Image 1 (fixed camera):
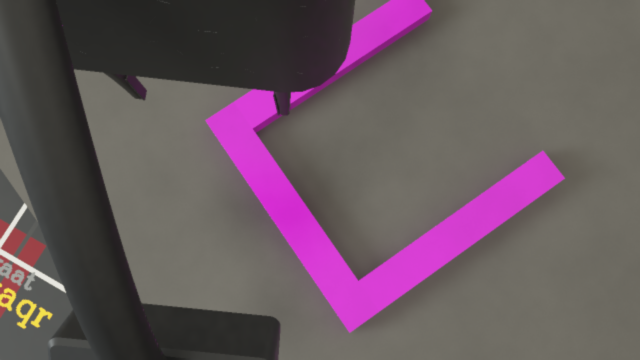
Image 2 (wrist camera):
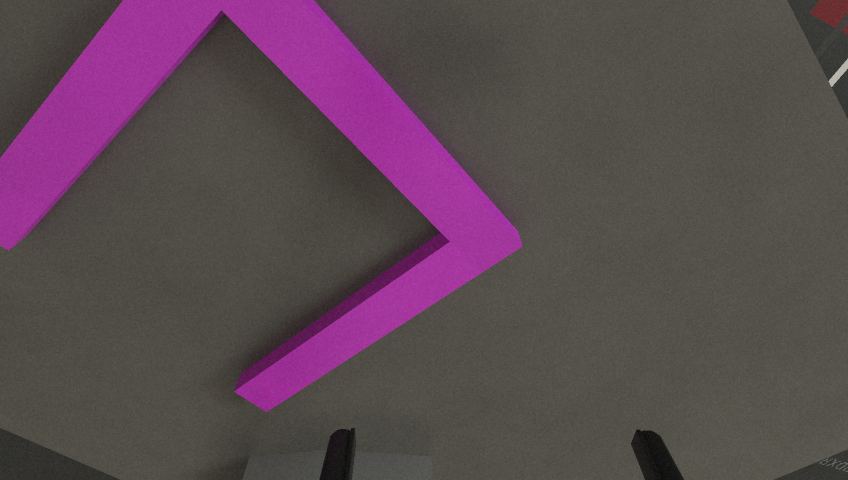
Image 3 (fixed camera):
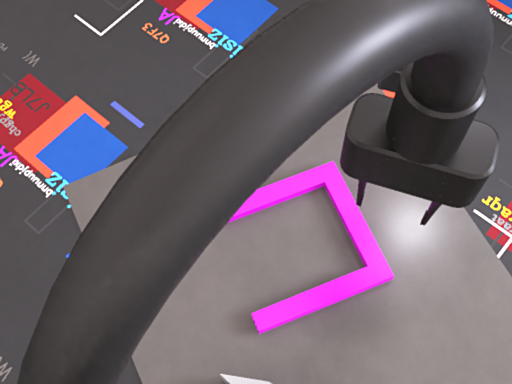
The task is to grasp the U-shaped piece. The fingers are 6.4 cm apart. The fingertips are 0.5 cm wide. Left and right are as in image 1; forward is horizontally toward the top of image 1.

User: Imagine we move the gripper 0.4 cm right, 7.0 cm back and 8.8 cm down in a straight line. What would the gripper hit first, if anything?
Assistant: Nothing
